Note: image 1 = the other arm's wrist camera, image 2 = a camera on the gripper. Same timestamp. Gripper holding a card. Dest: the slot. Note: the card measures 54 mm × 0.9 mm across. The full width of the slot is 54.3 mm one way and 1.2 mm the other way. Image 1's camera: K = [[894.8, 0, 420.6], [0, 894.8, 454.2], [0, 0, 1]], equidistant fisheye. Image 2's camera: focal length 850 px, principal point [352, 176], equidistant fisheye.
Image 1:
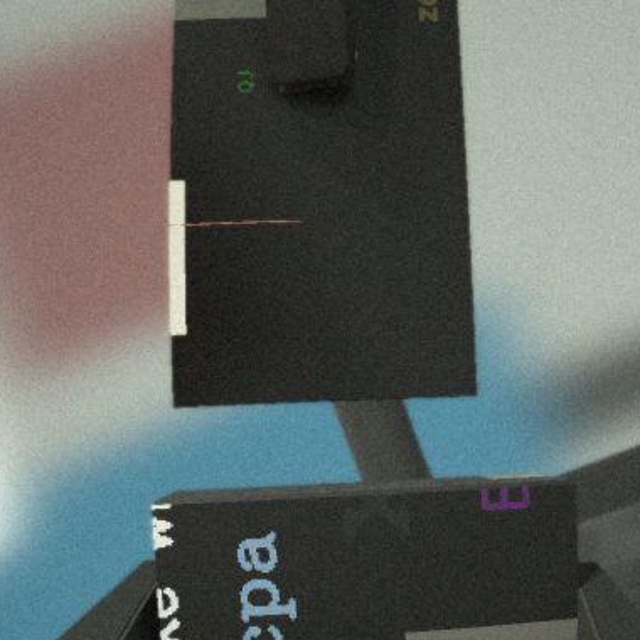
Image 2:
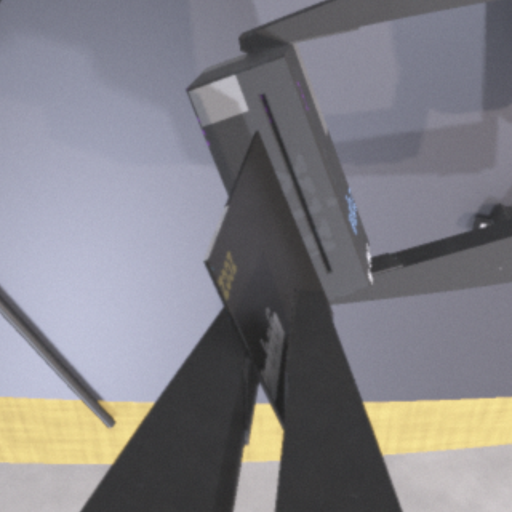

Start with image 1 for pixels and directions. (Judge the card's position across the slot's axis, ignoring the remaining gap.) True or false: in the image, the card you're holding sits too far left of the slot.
True
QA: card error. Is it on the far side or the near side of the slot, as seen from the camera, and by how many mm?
Far side, 1.1 mm
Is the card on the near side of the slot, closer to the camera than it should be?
No
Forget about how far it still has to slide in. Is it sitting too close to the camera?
No
